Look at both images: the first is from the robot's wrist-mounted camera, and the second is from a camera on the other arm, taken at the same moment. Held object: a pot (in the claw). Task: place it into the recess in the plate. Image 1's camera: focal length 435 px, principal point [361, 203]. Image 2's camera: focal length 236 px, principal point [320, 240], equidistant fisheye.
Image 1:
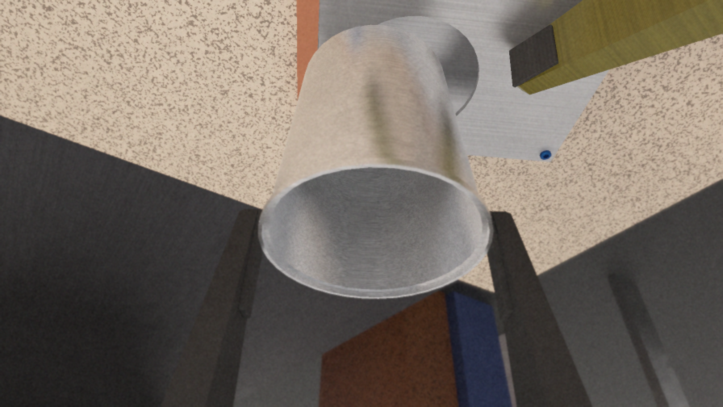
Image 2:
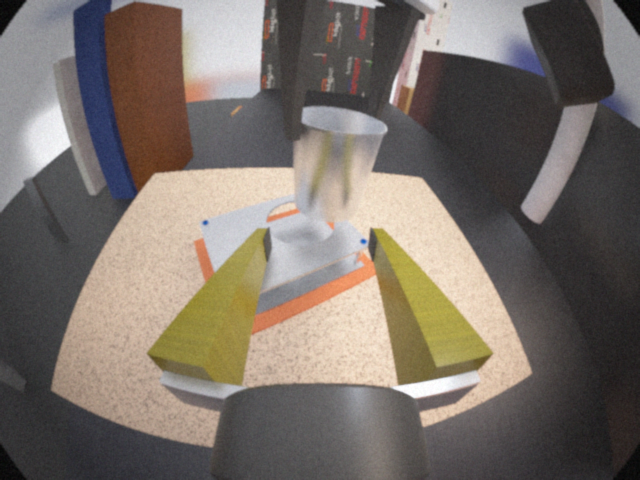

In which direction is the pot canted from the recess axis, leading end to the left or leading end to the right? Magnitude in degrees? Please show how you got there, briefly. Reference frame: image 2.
Leading end at [326, 201]
50 mm back along its center line: [335, 143]
If it were straight, that would be at [335, 143]
The difference has a component of 0.8 px to the right
At about 1.45 px/mm, that's 0.8 / 1.45 = 0.6 mm
Its rear end leans asin(0.6 / 50) = 1° that way, so its leading end points to the left
Final answer: 1 degree left
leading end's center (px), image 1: [373, 91]
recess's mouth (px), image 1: [408, 82]
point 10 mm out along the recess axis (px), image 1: [409, 97]
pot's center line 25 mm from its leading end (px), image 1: [374, 136]
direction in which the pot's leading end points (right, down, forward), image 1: [0.02, -0.77, 0.63]
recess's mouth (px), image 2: [300, 220]
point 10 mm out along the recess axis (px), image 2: [301, 211]
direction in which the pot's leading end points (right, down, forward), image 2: [-0.11, 0.70, 0.70]
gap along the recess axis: 22.9 mm
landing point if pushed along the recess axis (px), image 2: [323, 222]
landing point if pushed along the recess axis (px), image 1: [373, 56]
